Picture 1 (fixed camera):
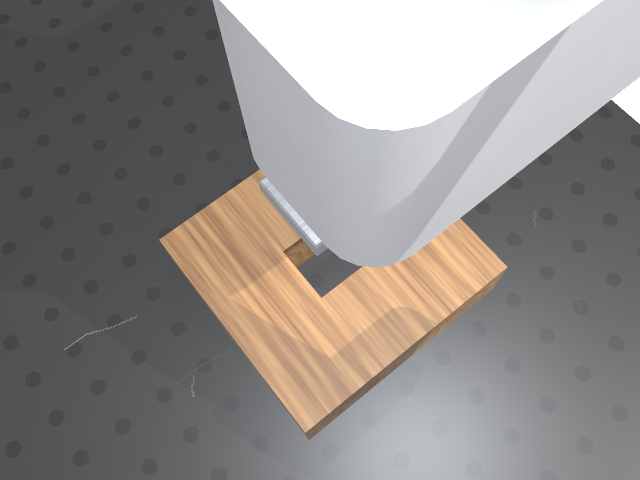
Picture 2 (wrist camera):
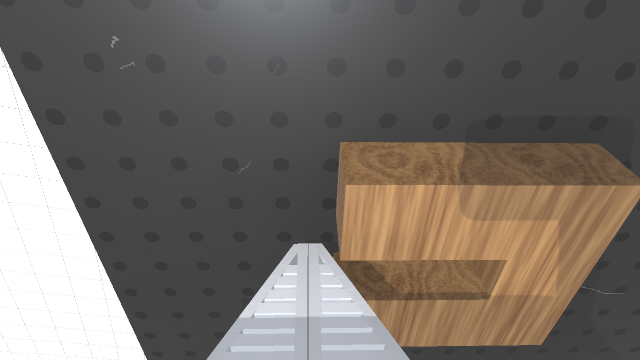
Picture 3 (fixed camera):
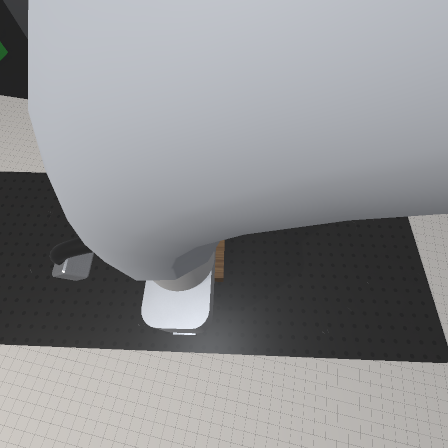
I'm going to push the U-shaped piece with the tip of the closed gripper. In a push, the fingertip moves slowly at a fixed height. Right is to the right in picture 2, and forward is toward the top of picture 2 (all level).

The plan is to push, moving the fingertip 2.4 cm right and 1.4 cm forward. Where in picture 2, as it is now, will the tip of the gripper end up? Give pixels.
[385, 215]

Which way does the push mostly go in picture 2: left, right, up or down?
right

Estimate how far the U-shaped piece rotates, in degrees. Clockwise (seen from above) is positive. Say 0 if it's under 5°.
10

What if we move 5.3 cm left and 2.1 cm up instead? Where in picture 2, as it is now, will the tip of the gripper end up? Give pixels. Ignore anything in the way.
[124, 305]

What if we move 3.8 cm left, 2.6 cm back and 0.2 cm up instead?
[204, 304]

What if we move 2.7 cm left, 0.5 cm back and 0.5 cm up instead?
[226, 271]

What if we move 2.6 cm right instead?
[386, 247]
